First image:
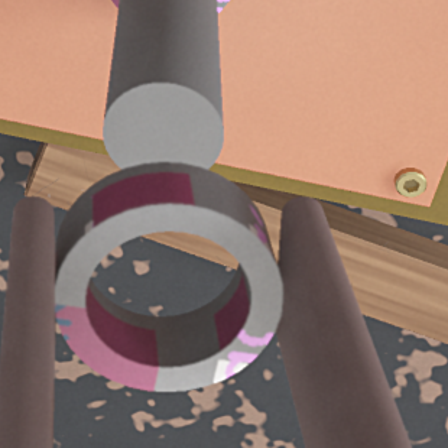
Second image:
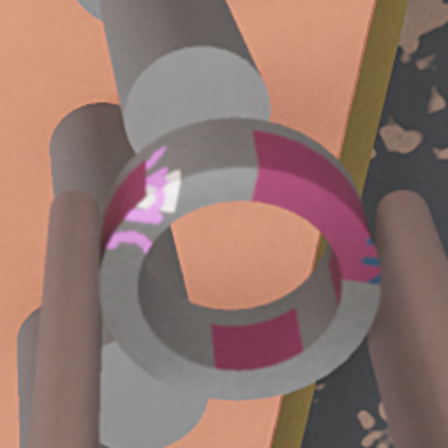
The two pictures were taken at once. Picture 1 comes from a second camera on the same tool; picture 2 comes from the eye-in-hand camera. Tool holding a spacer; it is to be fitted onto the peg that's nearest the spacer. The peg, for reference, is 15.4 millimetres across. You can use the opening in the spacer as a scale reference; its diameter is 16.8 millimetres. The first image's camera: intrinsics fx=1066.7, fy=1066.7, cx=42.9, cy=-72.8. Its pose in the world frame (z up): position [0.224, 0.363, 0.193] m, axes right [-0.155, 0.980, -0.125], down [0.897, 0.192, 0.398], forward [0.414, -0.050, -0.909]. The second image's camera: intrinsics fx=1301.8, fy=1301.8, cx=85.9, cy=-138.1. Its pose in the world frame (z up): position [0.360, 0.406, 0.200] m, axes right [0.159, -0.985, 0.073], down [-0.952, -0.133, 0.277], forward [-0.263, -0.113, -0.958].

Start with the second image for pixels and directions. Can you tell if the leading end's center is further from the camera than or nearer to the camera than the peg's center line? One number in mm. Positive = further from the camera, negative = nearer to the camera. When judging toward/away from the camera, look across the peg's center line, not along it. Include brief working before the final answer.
The second image: leading end at [232, 230], peg at [197, 114]
The first image: leading end at [162, 252], peg at [162, 134]
Let g be the gap along the axis, d the offset away from the second image's camera, and s the offset to the right in the second image
s ≈ -0.4 mm
In the second image it looks 10.4 mm out along the axis: 0.48 g + 0.88 d = 10.4
In the first image it looks 12.5 mm out along the axis: 0.57 g - 0.79 d + 0.25 s = 12.5
Solving: g = 21.9 mm, d = -0.1 mm
So: -0.1
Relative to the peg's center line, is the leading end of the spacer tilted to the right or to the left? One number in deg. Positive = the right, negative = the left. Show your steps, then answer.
Leading end at [232, 230]
10 mm back along its center line: [241, 305]
If it were straight, that would be at [254, 298]
The difference has a component of 14.2 px to the left
At about 12.43 px/mm, that's 14.2 / 12.43 = 1.1 mm
Its tail end leans asin(1.1 / 10) = 6° that way, so its leading end points to the right
So: 6
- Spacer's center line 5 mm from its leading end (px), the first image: [165, 283]
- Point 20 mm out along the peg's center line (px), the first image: [158, 239]
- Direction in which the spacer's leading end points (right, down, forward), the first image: [0.03, -0.34, 0.94]
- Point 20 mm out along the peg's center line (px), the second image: [232, 218]
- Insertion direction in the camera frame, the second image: [-0.07, -0.28, 0.96]
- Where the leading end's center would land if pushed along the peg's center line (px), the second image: [193, 114]
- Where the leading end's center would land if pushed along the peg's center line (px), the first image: [166, 135]
